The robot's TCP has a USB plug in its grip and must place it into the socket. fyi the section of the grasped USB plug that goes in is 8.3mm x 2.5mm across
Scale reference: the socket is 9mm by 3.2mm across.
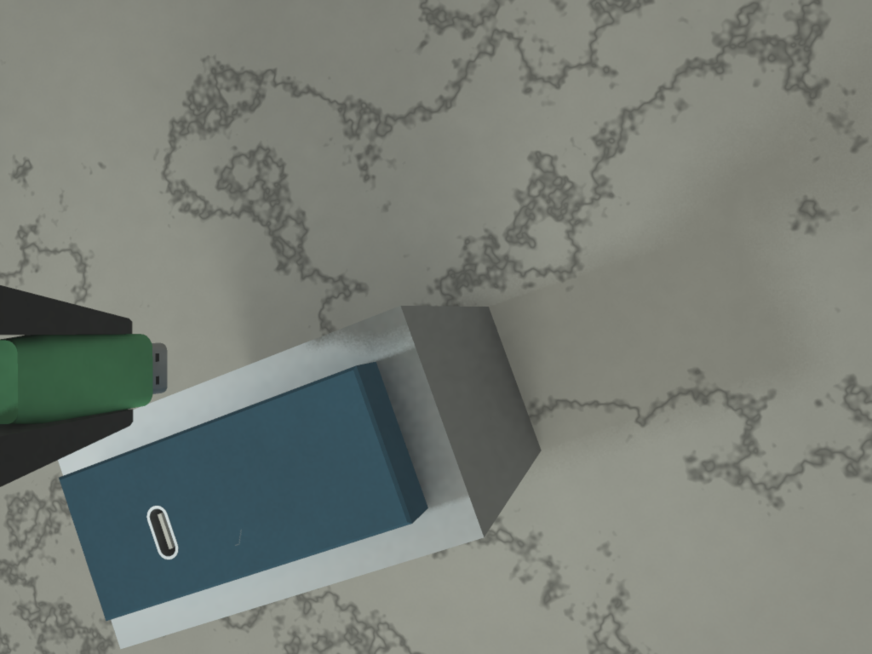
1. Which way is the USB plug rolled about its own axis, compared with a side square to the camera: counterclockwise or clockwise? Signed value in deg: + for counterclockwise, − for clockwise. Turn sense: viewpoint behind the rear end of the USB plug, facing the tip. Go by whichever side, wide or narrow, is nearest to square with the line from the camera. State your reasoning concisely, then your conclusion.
Across its tip, its midline runs from [160, 343] to [161, 392]
Square to the camera, that would run from [159, 343] to [163, 392]
So it's rolled about 5° clockwise
=> -5
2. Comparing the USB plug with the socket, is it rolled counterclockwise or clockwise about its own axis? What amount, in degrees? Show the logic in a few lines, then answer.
Across its tip, its midline runs from [160, 343] to [161, 392]
Matched to the socket, that would run from [153, 344] to [169, 391]
So it's rolled about 20° clockwise
=> 20° clockwise
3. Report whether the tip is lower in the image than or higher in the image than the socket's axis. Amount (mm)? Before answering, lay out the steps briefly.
Tip at [161, 368], socket at [162, 532]
Gap along the axis ≈ 11.5 mm
Pushed straight in, it lands at [197, 363]
Its miss has a component of 151.3 px up in the image
Scale that way ≈ 5.56 px/mm
Offset = 151.3 / 5.56 = 27.2 mm
=> 27.2 mm higher
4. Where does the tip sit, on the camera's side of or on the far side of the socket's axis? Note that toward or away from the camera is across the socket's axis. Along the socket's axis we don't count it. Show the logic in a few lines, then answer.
Tip at [161, 368], socket at [162, 532]
Gap along the axis ≈ 11.5 mm
Pushed straight in, it lands at [197, 363]
Its miss has a component of 81.0 px towards the camera
Scale that way ≈ 4.95 px/mm
Offset = 81.0 / 4.95 = 16.4 mm
=> Camera's side
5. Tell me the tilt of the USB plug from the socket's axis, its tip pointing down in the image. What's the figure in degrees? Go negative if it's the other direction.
1
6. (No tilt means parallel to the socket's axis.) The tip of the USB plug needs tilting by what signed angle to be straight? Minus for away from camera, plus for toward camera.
+3°
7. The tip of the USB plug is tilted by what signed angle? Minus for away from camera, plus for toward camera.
-3°
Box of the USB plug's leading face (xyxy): [153, 343, 168, 392]
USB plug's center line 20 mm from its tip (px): [86, 374]
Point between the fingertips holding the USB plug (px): [121, 371]
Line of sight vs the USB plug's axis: 30°
